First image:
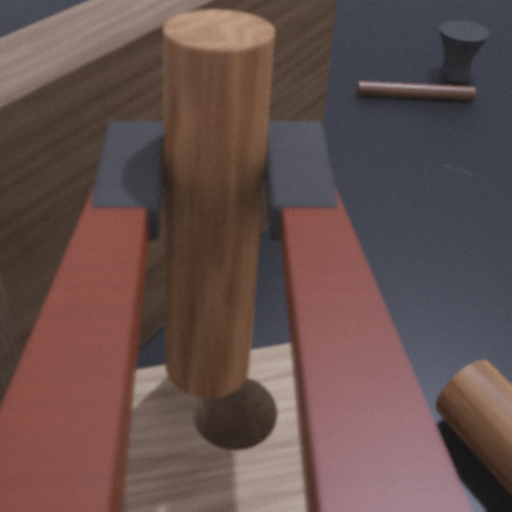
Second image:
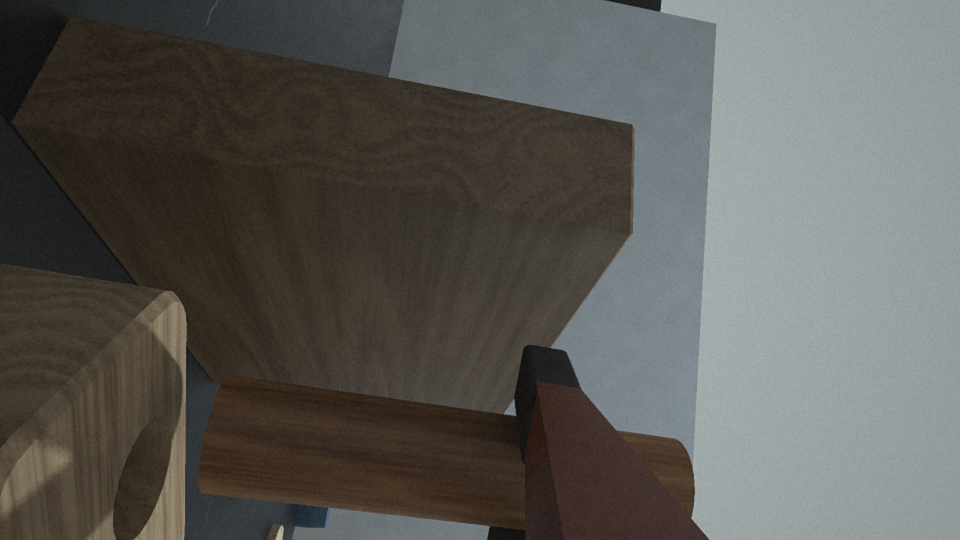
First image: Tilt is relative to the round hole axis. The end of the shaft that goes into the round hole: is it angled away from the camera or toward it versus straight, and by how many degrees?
Toward the camera, 4°

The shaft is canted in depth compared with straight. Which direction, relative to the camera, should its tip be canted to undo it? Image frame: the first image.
Away from the camera

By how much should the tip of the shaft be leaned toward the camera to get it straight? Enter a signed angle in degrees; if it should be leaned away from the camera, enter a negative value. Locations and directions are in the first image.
-4°

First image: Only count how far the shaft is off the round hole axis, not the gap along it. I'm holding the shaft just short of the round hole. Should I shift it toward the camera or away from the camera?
I should shift it toward the camera.

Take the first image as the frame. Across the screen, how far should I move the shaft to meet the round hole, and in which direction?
5.4 mm to the right

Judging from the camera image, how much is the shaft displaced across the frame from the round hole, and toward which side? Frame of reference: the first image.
5.4 mm toward the left
